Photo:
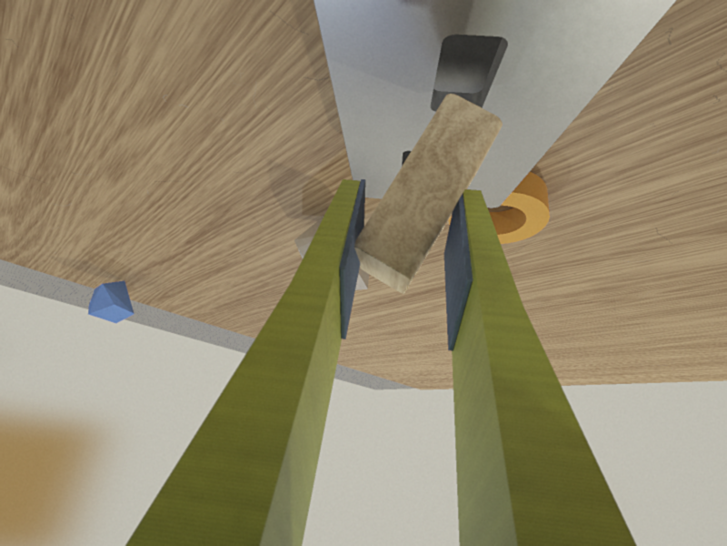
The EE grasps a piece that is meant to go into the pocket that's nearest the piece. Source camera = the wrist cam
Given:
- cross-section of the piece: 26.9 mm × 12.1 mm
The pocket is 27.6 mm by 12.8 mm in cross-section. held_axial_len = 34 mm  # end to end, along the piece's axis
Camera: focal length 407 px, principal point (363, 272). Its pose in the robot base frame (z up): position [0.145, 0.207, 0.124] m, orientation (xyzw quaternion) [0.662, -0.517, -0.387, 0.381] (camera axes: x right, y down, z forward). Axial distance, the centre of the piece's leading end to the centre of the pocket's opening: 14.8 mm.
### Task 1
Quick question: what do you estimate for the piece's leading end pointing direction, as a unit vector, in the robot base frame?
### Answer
[0.32, -0.37, -0.87]

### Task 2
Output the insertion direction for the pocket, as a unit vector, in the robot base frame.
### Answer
[0.27, 0.05, -0.96]

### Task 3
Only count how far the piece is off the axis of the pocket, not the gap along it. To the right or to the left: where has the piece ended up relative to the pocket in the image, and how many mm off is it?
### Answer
To the right, 1 mm

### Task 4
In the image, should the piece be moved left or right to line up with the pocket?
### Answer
Left

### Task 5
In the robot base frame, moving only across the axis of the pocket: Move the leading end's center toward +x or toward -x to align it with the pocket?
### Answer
-x

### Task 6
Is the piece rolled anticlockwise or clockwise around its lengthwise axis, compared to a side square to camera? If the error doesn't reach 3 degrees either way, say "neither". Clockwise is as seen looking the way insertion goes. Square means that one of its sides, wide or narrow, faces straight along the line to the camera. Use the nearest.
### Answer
Anticlockwise

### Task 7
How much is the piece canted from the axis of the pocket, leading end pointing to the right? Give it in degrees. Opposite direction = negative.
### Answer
25.1

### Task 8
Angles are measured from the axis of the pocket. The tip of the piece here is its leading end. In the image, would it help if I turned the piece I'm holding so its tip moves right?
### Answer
No

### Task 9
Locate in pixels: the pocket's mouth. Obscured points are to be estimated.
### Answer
(463, 80)

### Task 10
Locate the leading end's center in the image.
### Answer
(462, 139)

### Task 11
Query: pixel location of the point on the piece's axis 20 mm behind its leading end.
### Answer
(415, 216)

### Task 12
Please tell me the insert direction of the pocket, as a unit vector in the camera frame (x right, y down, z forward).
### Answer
[0.11, -0.98, 0.15]

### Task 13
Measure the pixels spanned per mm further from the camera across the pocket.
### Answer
2.8

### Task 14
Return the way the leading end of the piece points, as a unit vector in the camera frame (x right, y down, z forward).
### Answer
[0.52, -0.85, 0.10]

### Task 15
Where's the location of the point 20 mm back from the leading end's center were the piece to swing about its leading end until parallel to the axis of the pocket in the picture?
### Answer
(456, 228)

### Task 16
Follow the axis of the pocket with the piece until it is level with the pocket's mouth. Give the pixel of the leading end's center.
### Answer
(467, 77)
